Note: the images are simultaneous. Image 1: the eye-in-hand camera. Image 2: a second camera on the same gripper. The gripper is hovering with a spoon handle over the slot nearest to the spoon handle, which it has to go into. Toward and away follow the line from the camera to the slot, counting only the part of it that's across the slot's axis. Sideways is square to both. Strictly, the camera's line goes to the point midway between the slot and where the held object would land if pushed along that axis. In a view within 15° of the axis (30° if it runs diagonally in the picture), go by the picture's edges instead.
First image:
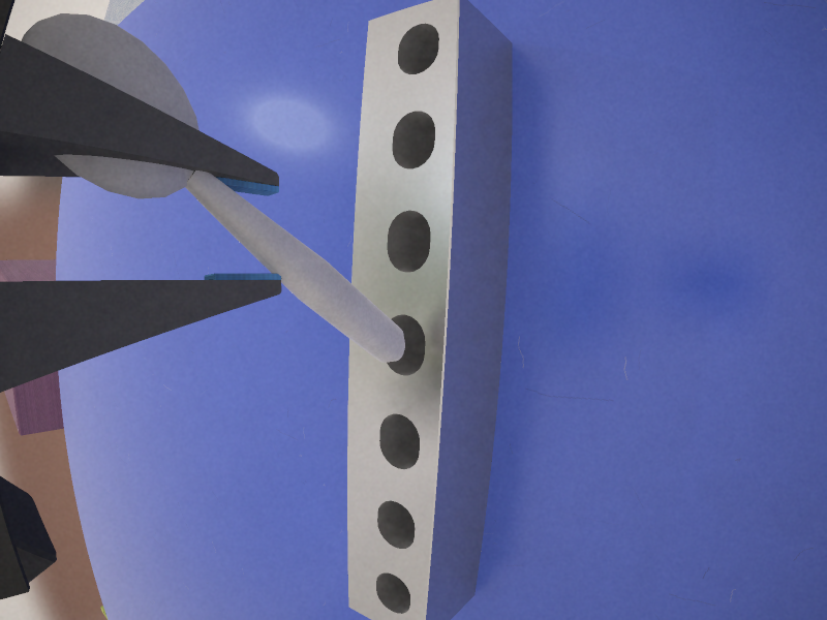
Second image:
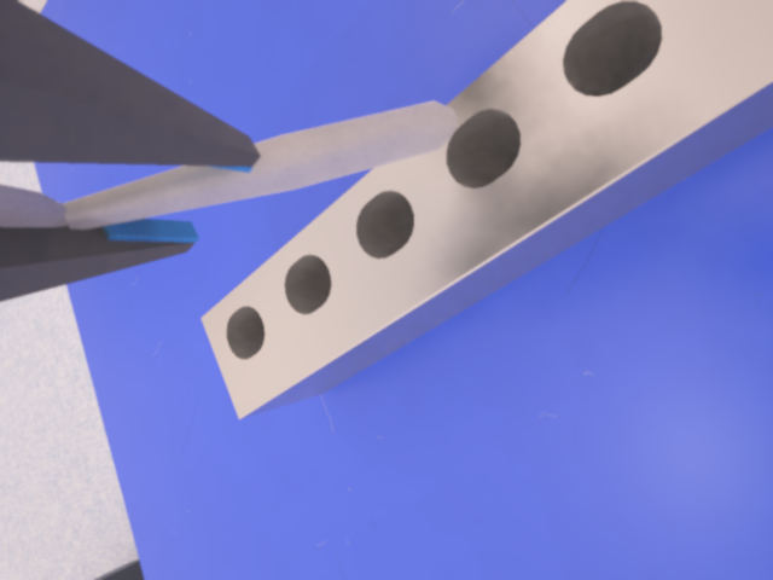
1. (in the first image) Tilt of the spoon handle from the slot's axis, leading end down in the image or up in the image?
down
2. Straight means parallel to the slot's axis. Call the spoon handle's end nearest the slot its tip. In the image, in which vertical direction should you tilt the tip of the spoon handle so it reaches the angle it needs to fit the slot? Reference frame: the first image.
Up
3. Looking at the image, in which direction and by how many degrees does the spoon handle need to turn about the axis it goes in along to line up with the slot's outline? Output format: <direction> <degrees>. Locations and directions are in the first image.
clockwise 7
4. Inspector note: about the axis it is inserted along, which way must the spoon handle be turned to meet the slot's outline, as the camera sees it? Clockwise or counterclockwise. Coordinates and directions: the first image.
clockwise
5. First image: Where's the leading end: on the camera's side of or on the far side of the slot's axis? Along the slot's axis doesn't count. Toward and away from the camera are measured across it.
camera's side
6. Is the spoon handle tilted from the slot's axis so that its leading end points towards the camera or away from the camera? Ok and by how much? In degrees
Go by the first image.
away, 8°
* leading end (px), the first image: (397, 350)
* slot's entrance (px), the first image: (403, 345)
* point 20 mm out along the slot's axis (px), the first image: (359, 353)
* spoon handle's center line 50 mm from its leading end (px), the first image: (273, 246)
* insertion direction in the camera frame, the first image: [0.58, -0.05, 0.82]
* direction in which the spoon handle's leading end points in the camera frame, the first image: [0.49, 0.49, 0.72]
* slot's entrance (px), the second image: (481, 149)
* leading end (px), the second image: (448, 122)
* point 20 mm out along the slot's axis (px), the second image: (437, 132)
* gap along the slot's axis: 10.0 mm
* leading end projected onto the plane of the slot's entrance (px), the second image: (470, 131)
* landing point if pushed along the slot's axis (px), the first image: (417, 346)
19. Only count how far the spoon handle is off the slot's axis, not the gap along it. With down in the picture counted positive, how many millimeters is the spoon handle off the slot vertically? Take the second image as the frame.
-2.6 mm
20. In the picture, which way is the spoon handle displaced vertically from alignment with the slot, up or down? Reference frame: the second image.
Up
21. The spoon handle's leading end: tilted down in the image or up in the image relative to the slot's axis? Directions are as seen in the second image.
up
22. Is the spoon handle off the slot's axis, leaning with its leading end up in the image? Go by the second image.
yes
